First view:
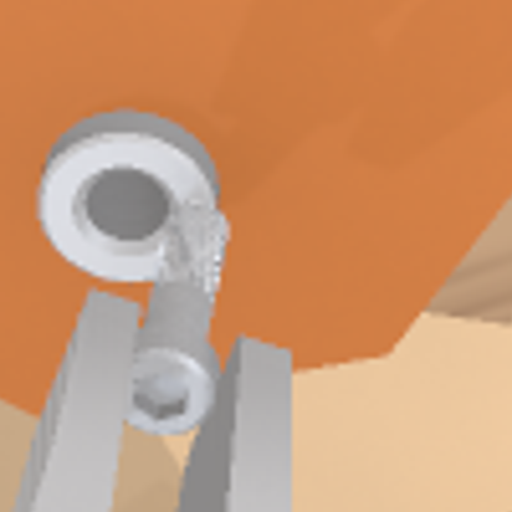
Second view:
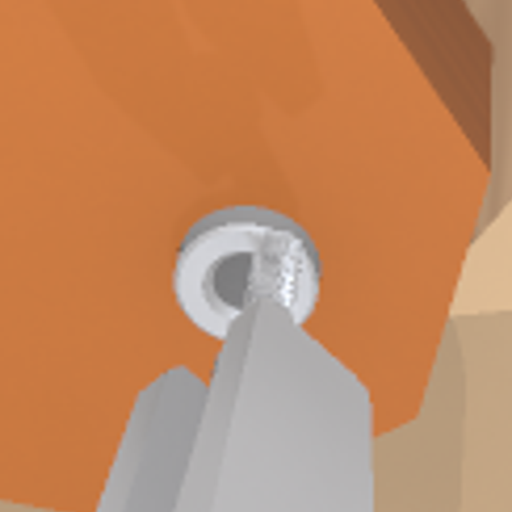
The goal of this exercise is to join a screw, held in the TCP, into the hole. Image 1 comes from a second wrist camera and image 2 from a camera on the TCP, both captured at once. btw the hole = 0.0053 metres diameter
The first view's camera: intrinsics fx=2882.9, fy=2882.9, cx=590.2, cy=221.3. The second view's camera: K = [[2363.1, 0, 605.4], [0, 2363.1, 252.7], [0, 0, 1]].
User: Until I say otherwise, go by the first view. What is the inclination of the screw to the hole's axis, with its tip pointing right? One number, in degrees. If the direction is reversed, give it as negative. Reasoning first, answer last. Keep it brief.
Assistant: Tip at (198,226)
10 mm back along its center line: (179,312)
If it were straight, that would be at (185,313)
The difference has a component of 5.9 px left
At about 16.51 px/mm, that's 5.9 / 16.51 = 0.4 mm
Its rear end leans asin(0.4 / 10) = 2° that way, so its tip points right
So: 2
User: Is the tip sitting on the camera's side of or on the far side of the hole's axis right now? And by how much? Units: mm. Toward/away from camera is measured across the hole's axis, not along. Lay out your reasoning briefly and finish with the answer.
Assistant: The first view: tip at (198,226), hole at (126,212)
The second view: tip at (280,250), hole at (245,288)
Let g be the gap along the axis, d the offset away from the first view's camera, and s the offset to the right in the first view
s ≈ 4.7 mm
In the first view it looks 0.1 mm out along the axis: 0.54 g + 0.84 d - 0.02 s = 0.1
In the second view it looks 2.2 mm across the axis (right is positive): 0.89 d + 0.45 s = 2.2
Solving: g = 0.2 mm, d = 0.1 mm
So: Far side, 0.1 mm
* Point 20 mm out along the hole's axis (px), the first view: (91,394)
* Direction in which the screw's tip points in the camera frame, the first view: [0.00, -0.52, 0.85]
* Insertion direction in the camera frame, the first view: [-0.04, -0.53, 0.85]
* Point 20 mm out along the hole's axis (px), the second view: (219,439)
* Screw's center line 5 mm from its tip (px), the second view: (273,286)
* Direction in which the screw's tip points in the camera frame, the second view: [-0.01, -0.55, 0.83]
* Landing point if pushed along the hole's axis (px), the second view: (280,249)
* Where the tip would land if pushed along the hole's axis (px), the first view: (198,225)
